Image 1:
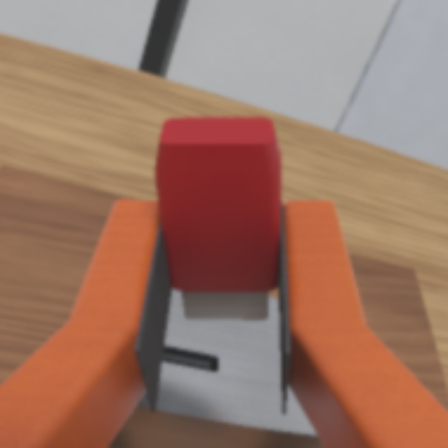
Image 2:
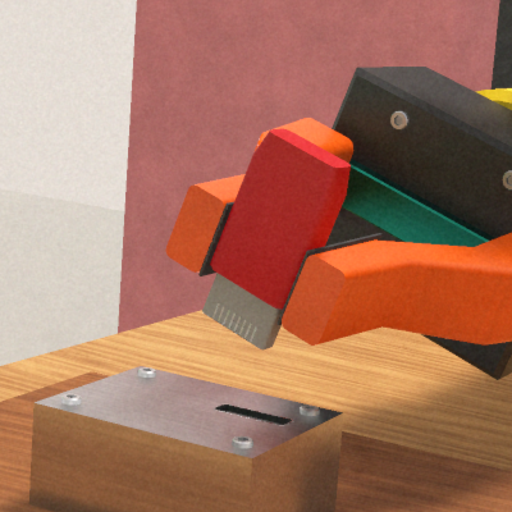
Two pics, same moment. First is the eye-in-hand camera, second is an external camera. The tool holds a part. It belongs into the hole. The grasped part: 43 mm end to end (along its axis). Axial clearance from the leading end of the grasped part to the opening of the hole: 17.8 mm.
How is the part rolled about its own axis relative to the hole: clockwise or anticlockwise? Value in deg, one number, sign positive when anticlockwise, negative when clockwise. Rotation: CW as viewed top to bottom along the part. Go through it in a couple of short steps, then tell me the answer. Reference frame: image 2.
Across its bottom, its midline runs from [206, 310] to [268, 349]
Matched to the hole, that would run from [205, 310] to [268, 349]
So it's rolled about 1° clockwise
So: -1
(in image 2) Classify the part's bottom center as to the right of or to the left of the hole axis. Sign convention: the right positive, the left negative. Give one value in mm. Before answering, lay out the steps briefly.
Bottom at [236, 329], hole at [253, 414]
Gap along the axis ≈ 17.8 mm
Pushed straight in, it lands at [231, 410]
Its miss has a component of 22.2 px to the left
Scale that way ≈ 4.7 px/mm
Offset = 22.2 / 4.7 = 4.7 mm
So: -4.7
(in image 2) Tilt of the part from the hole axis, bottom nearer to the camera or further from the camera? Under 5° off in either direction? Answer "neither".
further
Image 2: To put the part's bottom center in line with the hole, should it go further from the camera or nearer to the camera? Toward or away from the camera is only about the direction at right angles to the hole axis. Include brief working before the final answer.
Image 2: bottom at [236, 329], hole at [253, 414]
Image 1: bottom at [227, 312], hole at [181, 357]
Let g be the gap along the axis, d the offset away from image 2's camera, and s the offset to the right in image 2
s ≈ -4.7 mm
In image 2 it looks 17.6 mm out along the axis: 0.95 g + 0.3 d = 17.6
In image 1 it looks 12.1 mm out along the axis: 0.6 g - 0.58 d - 0.56 s = 12.1
Solving: g = 17.9 mm, d = 2.1 mm
So: nearer
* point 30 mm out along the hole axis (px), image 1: [219, 268]
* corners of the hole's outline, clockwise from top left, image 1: [145, 340], [219, 356], [218, 373], [142, 357]
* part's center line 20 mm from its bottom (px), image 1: [222, 239]
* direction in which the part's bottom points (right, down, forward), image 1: [0.00, 0.79, 0.61]
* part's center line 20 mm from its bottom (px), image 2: [270, 246]
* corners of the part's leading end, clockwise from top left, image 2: [200, 311], [212, 308], [273, 347], [262, 351]
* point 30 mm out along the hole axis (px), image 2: [263, 276]
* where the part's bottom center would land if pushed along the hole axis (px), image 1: [204, 359]
